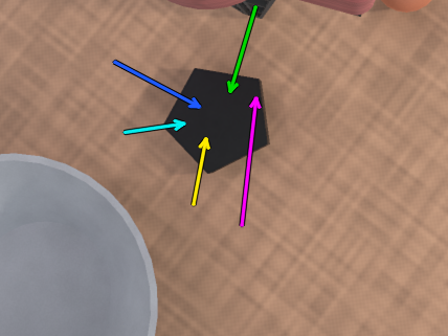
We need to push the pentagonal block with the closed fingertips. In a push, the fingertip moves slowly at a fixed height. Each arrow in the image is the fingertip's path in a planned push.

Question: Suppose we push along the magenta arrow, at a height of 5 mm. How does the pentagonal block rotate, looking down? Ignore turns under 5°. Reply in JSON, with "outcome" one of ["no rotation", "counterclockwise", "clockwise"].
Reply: {"outcome": "counterclockwise"}
